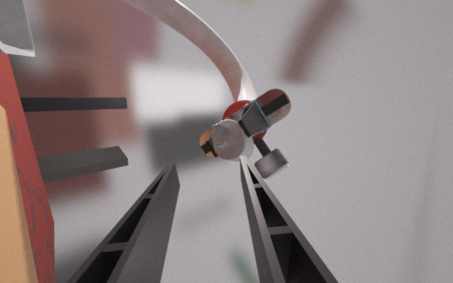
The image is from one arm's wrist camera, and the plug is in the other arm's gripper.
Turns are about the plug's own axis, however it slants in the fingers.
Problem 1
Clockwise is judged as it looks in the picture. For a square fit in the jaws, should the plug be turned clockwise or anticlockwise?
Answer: anticlockwise
